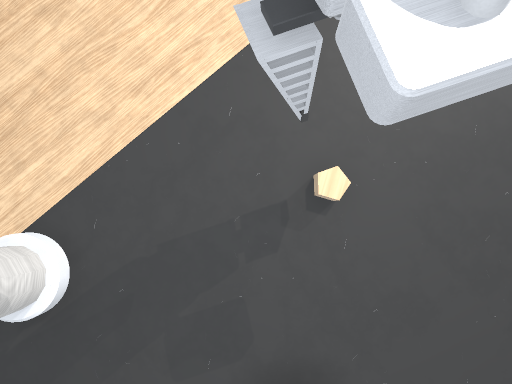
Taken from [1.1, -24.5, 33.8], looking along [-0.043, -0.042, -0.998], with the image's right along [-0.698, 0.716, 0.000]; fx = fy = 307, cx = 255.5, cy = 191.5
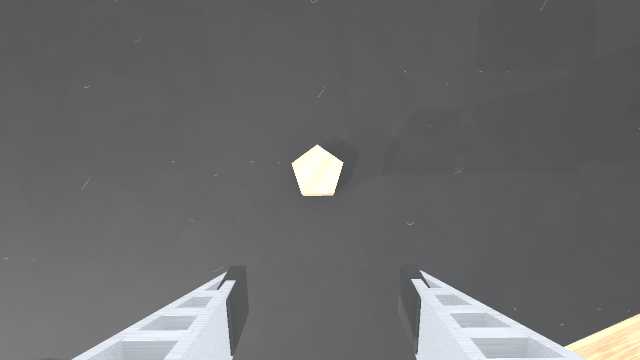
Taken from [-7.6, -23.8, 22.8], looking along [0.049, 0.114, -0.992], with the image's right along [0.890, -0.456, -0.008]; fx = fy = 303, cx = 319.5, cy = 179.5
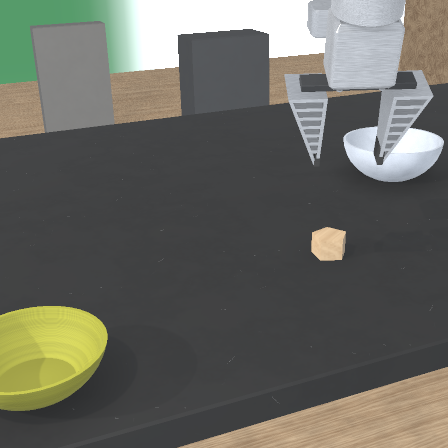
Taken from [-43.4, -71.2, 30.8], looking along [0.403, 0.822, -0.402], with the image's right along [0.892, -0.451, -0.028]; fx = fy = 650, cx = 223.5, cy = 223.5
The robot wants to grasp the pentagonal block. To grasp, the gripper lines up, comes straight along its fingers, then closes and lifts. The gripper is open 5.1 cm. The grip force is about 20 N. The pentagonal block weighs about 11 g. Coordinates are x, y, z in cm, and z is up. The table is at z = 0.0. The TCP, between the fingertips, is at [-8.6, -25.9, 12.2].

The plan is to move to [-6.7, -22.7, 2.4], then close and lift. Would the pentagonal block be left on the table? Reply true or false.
true
